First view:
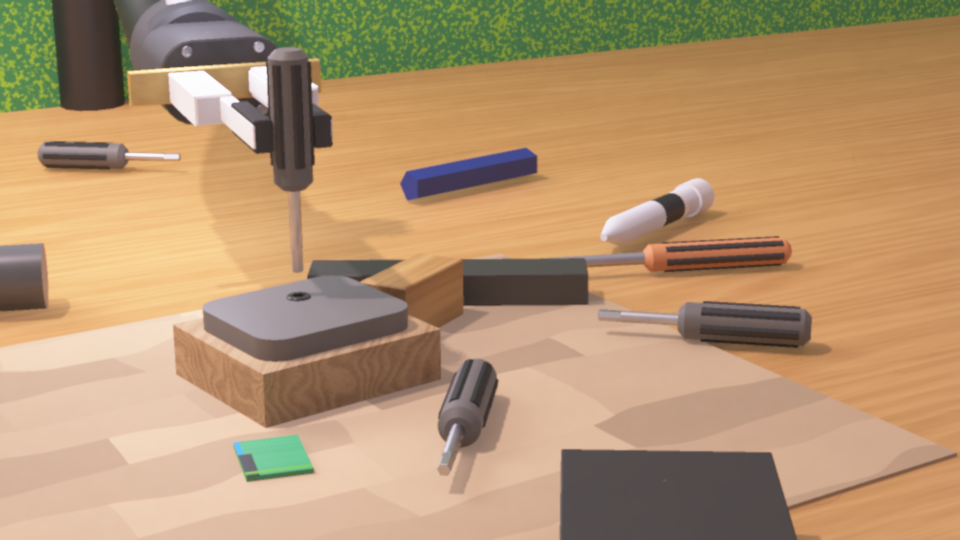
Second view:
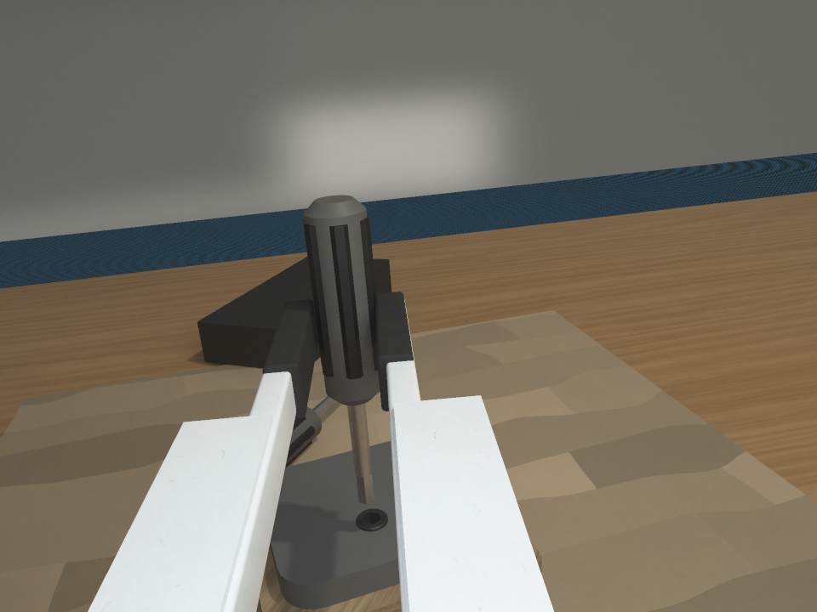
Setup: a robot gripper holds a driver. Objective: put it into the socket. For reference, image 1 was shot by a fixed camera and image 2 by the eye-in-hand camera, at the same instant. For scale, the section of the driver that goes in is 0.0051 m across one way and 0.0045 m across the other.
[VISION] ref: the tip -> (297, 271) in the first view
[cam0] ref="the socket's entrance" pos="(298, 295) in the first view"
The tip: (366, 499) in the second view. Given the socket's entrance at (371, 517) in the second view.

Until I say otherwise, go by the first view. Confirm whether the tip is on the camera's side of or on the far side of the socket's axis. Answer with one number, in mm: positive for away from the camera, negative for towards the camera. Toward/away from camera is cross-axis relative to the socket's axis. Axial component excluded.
3
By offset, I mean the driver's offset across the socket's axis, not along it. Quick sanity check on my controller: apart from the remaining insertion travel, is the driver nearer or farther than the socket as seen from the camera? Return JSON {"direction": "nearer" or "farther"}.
{"direction": "farther"}
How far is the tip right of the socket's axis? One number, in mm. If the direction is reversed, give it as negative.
0
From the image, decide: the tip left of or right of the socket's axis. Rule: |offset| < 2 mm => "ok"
ok
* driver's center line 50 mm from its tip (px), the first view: (292, 152)
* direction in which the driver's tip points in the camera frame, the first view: [0.01, 0.95, 0.30]
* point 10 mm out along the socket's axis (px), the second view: (368, 491)
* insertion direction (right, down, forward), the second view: [0.07, 0.93, 0.35]
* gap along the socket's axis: 9 mm
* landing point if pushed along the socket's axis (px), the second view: (369, 524)
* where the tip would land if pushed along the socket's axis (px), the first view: (298, 292)
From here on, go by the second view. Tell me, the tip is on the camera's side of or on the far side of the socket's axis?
camera's side
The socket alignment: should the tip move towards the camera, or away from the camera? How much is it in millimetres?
away, 3 mm
